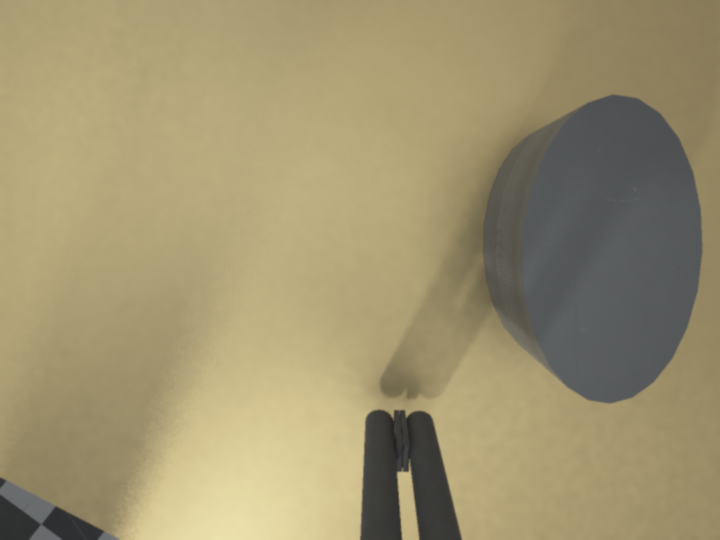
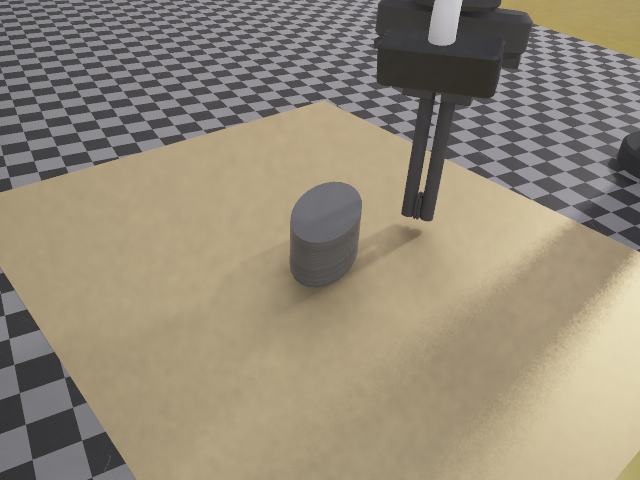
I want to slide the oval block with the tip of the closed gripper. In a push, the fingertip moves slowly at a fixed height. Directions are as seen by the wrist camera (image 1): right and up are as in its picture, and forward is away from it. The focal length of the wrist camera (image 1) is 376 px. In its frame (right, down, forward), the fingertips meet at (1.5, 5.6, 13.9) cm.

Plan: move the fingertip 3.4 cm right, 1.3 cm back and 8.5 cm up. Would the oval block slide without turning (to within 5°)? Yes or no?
No
